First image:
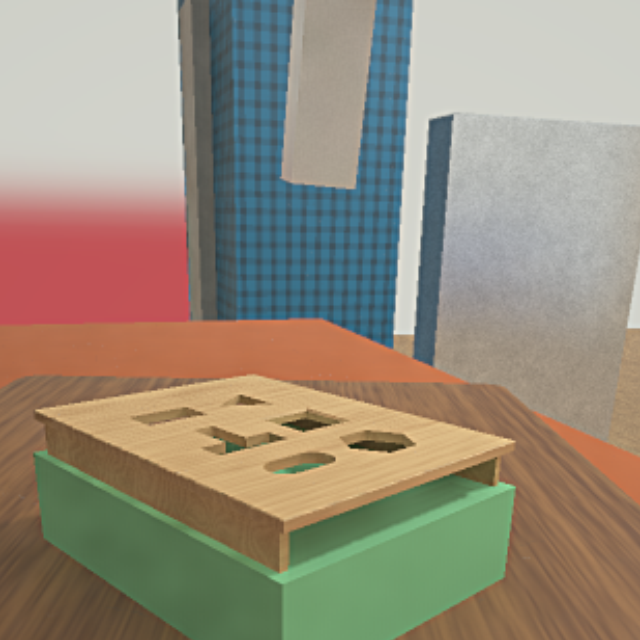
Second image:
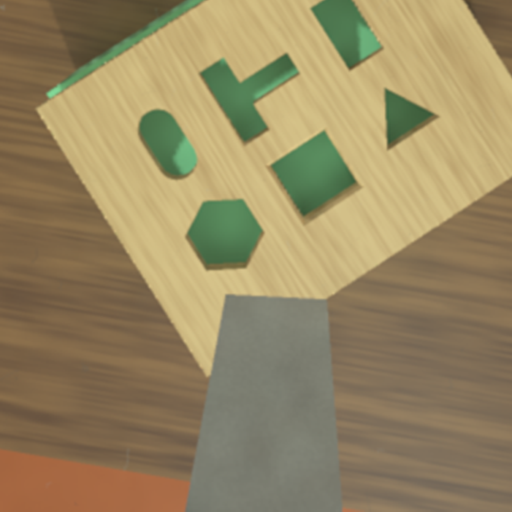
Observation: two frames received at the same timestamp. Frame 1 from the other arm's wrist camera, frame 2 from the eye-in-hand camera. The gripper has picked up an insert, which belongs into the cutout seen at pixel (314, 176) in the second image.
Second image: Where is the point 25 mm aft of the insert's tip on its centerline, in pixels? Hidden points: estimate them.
x=269, y=474
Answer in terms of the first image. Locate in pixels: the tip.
x=317, y=183
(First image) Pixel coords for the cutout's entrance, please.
x=304, y=419
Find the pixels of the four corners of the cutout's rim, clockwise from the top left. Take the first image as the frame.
x=262, y=418, x=306, y=408, x=347, y=420, x=303, y=431
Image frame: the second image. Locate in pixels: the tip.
x=275, y=345
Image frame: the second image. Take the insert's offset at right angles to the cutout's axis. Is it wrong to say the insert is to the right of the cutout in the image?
Yes
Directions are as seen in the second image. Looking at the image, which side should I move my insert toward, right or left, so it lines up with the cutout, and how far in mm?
Right, 17.5 mm
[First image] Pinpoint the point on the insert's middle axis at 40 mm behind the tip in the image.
x=330, y=34
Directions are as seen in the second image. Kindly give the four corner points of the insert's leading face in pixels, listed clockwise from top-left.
x=225, y=294, x=326, y=299, x=326, y=396, x=226, y=390
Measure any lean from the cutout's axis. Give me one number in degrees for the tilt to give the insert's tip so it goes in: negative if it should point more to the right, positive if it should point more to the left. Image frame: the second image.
+6°
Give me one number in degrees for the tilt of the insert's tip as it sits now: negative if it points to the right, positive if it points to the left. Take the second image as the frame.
-6°
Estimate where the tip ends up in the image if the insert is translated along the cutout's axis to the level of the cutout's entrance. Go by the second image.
x=261, y=174
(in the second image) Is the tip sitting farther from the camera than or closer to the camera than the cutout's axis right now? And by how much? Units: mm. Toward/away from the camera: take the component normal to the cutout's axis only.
closer, 4.4 mm
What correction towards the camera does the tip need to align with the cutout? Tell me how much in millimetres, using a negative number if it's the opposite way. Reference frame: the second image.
-4.4
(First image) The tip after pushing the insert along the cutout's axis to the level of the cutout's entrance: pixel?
x=312, y=432
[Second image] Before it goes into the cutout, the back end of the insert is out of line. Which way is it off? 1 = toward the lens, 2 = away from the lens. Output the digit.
2
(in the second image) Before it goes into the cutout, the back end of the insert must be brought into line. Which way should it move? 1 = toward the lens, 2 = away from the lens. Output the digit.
1
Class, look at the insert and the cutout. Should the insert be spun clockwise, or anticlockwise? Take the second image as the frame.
anticlockwise
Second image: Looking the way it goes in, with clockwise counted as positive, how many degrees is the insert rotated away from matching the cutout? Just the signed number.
+32
